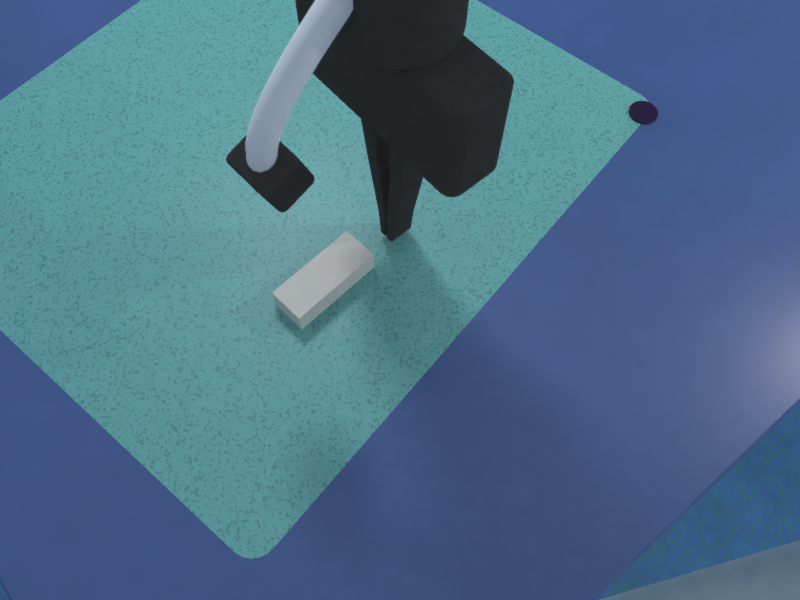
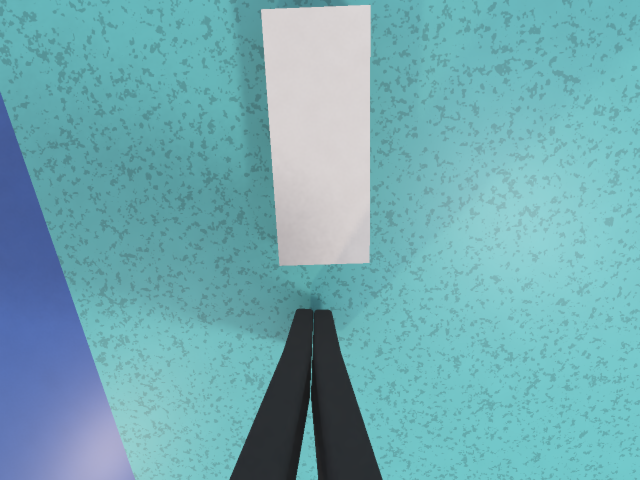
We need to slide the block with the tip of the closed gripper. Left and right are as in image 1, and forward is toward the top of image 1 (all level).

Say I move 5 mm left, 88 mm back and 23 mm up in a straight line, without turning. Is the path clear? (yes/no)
yes
